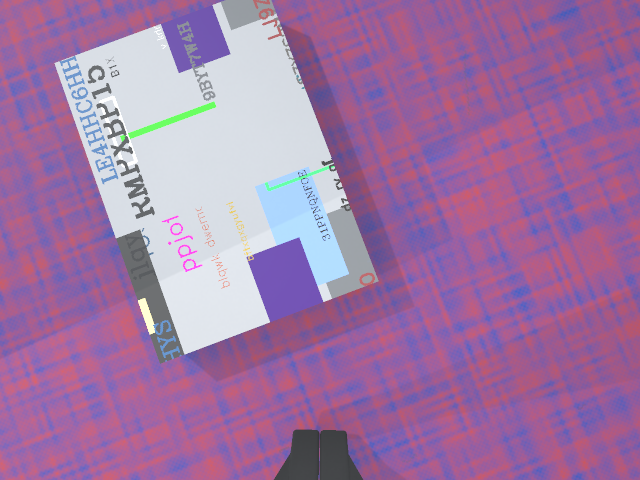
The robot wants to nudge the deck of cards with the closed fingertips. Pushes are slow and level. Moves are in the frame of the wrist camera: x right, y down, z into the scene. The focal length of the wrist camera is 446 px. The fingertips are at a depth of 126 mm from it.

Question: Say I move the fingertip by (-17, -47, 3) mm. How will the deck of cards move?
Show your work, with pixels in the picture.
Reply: The push goes from (319, 441) to (259, 274).
In the picture, it goes mostly up.
The center of mass is at (221, 176). Projected to the push's height, it's at (224, 179).
The push's line passes through the center of mass.
Pushing up, through the center of mass, slides it with almost no turn.
Answer: It slides along with almost no turn.

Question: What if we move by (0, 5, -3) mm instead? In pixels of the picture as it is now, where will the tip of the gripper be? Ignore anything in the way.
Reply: (319, 464)
